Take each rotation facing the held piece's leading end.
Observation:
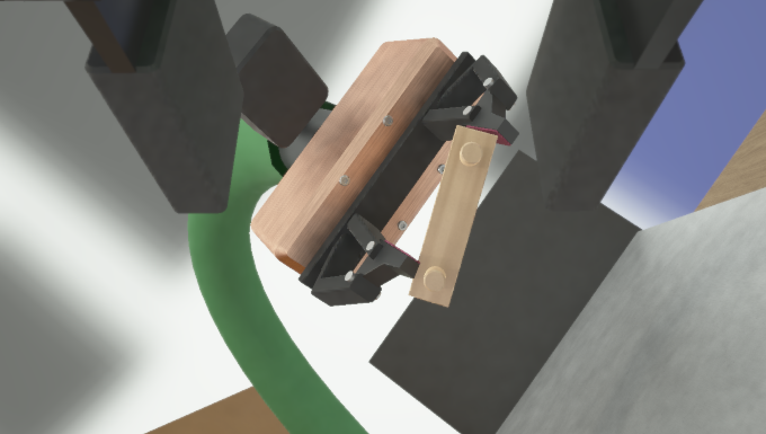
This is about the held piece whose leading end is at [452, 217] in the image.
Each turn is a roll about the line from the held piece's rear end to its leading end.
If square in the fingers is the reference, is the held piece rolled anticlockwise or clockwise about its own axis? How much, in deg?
anticlockwise, 19°
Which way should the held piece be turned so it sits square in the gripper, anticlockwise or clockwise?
clockwise
